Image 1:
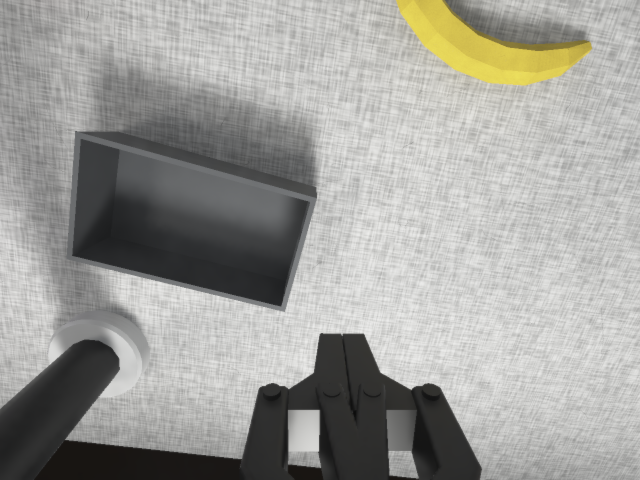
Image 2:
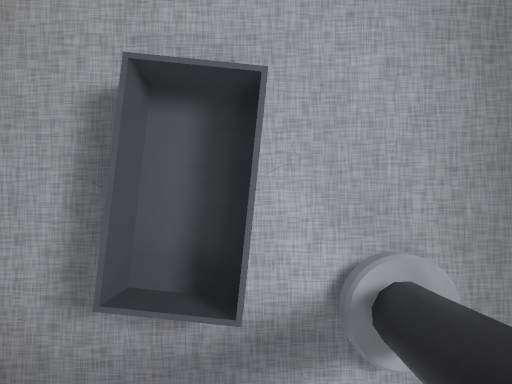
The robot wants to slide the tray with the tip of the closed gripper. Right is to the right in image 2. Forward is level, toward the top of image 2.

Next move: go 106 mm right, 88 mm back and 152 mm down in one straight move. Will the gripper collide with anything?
No.
